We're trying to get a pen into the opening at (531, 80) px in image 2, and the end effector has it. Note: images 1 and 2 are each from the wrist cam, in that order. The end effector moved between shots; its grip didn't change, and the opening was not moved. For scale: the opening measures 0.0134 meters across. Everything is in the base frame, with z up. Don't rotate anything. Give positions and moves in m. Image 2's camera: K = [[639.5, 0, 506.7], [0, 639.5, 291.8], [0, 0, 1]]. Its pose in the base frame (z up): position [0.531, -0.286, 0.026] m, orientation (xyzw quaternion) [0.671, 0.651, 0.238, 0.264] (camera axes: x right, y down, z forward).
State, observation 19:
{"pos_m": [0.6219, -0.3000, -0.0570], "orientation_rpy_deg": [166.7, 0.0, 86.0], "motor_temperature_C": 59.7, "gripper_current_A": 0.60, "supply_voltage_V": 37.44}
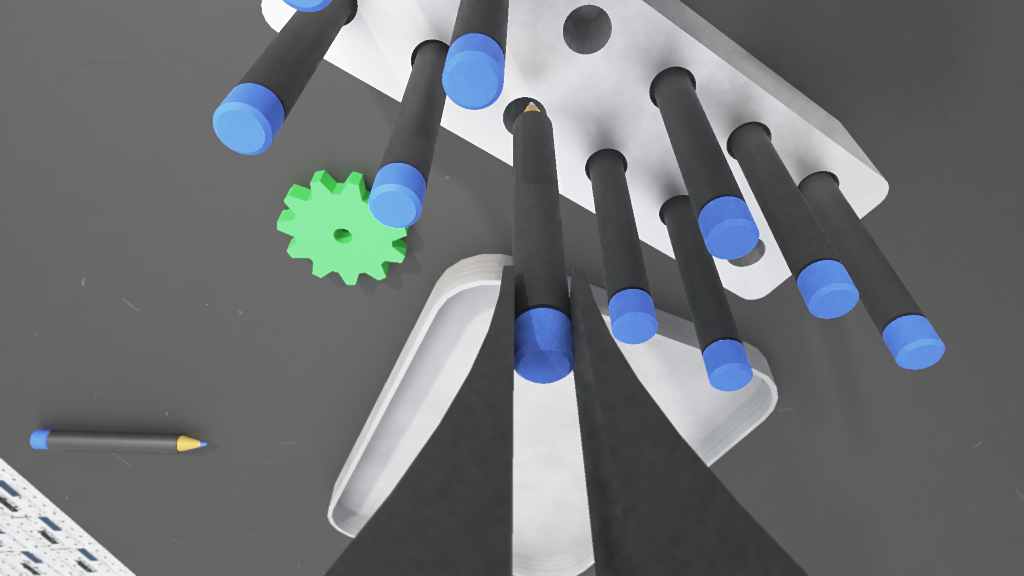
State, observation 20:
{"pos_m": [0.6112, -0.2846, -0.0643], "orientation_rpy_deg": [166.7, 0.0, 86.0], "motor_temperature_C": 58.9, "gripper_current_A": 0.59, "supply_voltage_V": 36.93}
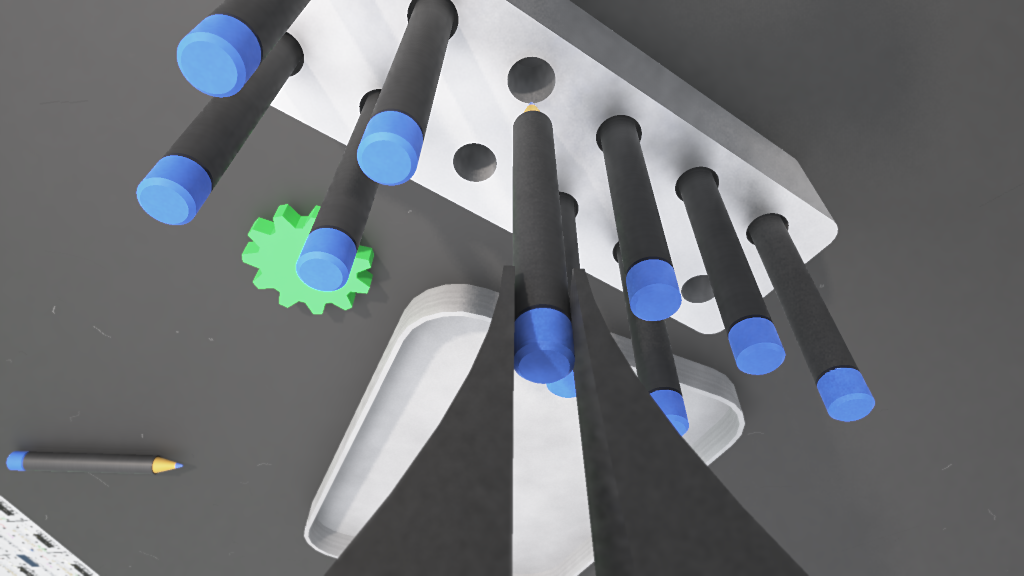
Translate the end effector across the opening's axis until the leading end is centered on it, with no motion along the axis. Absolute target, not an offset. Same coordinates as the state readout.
[0.6045, -0.2845, -0.0643]

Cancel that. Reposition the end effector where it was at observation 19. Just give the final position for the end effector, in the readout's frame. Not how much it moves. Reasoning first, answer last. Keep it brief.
Now at [0.6112, -0.2846, -0.0643]
Move by [0.0107, -0.0154, 0.0073]
x: 0.6112 + 0.0107 = 0.6219
y: -0.2846 - 0.0154 = -0.3000
z: -0.0643 + 0.0073 = -0.0570
Answer: [0.6219, -0.3000, -0.0570]
